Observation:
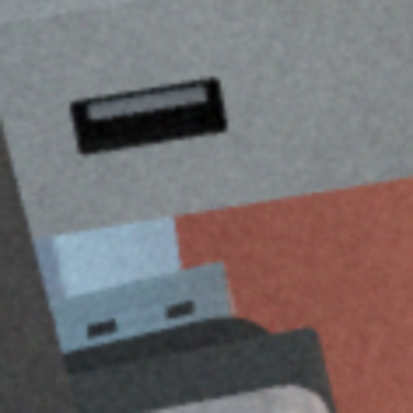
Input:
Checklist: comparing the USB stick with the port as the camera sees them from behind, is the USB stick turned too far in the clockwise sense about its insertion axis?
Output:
No

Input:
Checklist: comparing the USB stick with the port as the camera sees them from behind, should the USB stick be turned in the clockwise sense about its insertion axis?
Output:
Yes

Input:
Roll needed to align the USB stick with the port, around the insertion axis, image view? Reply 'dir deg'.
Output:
cw 3
